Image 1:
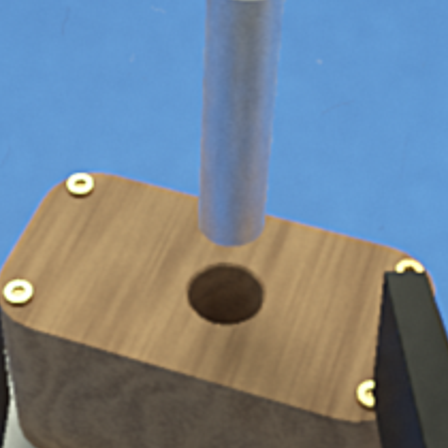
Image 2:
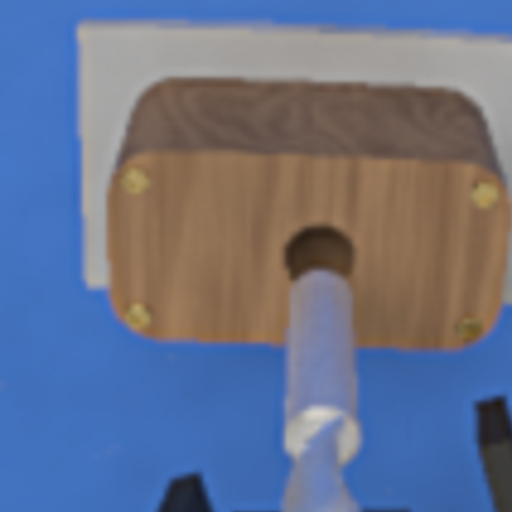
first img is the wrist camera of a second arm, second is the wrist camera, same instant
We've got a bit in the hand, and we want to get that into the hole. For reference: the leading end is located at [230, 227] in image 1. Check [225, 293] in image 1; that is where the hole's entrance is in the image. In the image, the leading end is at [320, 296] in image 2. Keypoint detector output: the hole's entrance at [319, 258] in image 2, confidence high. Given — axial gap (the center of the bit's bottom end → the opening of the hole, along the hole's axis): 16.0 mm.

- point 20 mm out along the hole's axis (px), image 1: [230, 213]
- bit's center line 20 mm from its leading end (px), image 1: [236, 133]
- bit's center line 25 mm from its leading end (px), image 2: [321, 365]
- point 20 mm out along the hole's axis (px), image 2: [320, 311]
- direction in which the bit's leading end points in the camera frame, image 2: [0.01, -0.53, 0.85]
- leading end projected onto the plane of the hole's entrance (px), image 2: [320, 255]
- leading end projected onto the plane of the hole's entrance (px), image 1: [227, 290]

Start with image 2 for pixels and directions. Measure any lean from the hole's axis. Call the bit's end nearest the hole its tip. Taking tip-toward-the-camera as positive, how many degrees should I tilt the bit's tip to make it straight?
2.5 degrees

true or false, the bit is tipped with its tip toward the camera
false
